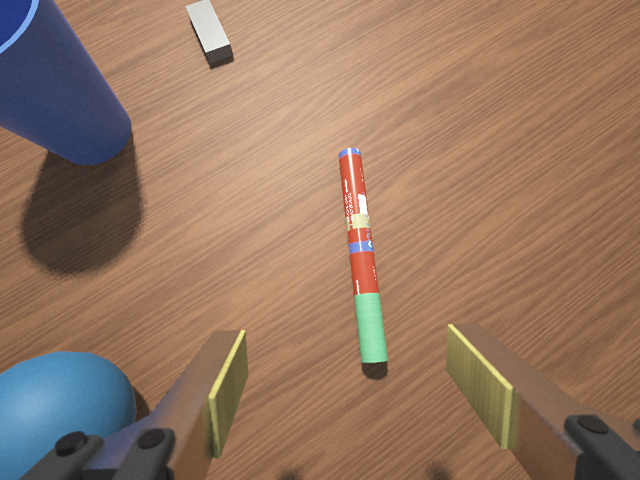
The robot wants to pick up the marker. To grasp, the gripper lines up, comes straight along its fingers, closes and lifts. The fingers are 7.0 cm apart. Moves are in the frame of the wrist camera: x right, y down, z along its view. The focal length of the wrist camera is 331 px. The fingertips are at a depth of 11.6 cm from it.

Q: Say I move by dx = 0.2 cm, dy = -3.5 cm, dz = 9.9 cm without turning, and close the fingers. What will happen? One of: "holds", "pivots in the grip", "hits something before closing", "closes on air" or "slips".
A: holds

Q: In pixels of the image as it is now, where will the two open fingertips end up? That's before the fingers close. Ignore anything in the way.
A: (284, 246) and (391, 244)

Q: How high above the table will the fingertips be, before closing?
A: 1.2 cm

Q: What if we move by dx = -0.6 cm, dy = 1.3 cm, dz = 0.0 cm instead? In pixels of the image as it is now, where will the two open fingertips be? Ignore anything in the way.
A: (230, 389) and (429, 383)

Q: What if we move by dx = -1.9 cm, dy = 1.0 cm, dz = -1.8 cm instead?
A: (169, 407) and (404, 400)
